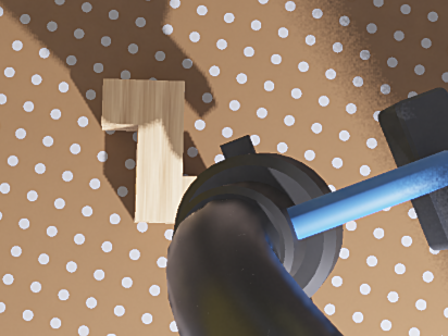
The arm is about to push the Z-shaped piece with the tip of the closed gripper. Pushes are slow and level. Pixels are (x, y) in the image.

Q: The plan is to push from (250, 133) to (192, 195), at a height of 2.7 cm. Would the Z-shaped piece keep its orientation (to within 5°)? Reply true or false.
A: false
